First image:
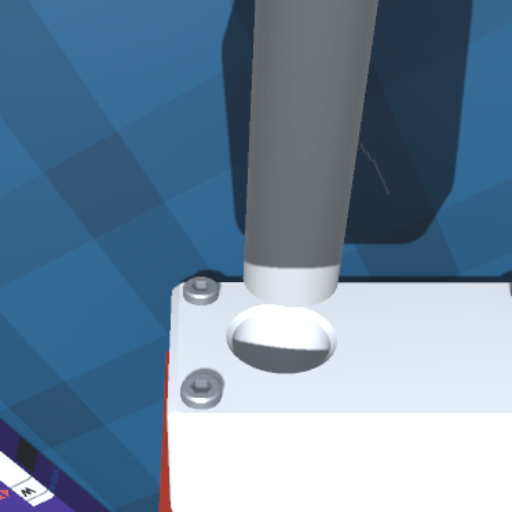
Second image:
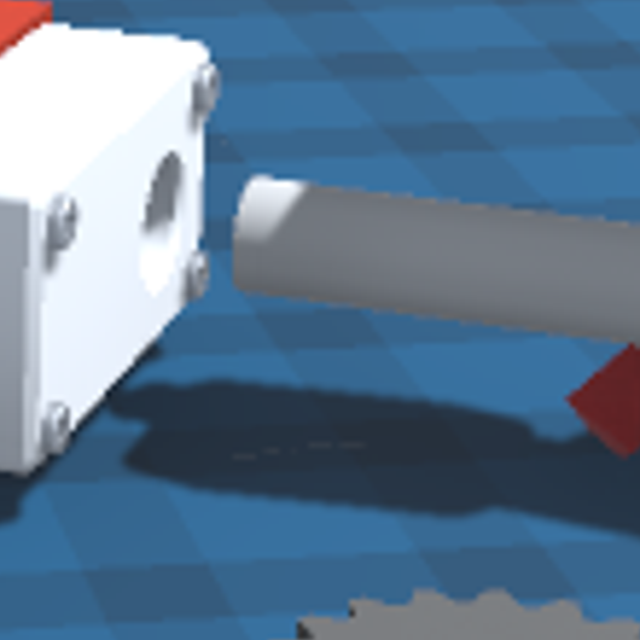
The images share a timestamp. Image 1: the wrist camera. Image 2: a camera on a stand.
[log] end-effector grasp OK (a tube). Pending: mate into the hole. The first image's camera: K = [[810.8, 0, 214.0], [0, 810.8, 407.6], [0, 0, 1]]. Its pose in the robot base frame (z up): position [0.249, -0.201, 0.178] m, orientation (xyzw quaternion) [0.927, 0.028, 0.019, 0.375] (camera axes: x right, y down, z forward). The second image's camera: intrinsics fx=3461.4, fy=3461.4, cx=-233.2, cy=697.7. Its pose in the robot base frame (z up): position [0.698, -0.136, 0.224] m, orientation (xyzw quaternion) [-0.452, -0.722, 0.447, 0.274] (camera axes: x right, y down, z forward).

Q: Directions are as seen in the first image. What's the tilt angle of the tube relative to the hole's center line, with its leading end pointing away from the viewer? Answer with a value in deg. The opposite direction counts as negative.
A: 0
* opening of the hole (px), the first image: (281, 336)
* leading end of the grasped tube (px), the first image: (290, 278)
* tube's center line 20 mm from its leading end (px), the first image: (300, 166)
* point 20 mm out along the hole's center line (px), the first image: (290, 237)
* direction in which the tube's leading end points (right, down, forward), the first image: [-0.01, 0.72, 0.70]
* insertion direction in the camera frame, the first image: [-0.01, 0.72, 0.70]
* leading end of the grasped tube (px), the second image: (248, 234)
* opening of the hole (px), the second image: (163, 221)
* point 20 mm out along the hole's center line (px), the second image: (305, 240)
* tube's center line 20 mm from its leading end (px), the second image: (393, 253)
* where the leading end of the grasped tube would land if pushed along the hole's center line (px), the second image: (162, 223)
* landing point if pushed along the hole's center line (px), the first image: (285, 336)
